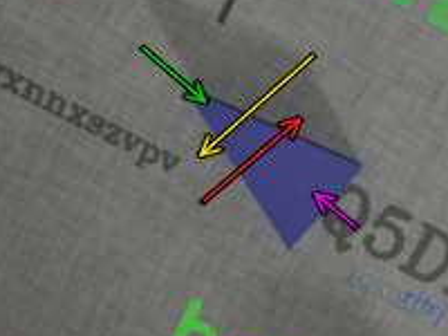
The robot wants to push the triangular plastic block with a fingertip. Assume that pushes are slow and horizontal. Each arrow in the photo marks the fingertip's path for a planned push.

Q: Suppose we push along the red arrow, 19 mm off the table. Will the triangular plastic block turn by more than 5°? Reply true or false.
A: true
